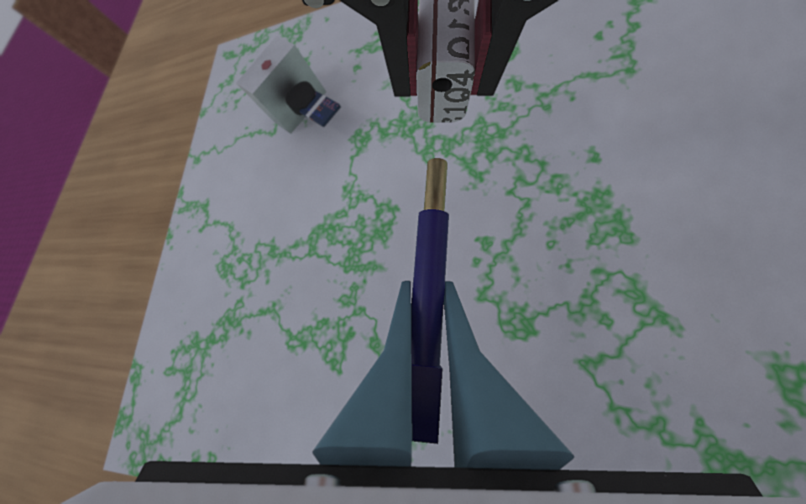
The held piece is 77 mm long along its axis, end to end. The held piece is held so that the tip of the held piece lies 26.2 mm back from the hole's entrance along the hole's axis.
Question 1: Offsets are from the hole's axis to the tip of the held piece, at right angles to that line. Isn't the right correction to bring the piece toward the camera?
Yes
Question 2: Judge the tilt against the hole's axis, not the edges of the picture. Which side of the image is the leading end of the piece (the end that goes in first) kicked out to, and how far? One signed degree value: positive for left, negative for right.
-3°
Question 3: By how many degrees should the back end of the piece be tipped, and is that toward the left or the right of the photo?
3°, toward the right.
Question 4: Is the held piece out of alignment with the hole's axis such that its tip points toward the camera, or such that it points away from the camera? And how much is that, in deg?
away, 1 degree
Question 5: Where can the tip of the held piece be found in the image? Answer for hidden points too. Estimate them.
(437, 162)
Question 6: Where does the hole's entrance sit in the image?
(442, 85)
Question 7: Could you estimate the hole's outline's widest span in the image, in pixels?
21 px
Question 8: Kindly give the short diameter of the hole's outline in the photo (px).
14 px
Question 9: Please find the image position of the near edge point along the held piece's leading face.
(437, 157)
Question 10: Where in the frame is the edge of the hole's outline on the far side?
(441, 92)
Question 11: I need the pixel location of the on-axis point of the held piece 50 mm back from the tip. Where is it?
(425, 328)
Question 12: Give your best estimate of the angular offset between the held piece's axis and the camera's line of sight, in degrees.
62 degrees
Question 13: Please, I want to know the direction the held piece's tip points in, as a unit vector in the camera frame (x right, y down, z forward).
[0.09, -0.98, 0.19]
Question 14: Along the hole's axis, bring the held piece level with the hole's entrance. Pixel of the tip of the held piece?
(439, 87)
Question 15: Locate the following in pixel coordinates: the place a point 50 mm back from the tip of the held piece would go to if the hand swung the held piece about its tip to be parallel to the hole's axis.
(433, 328)
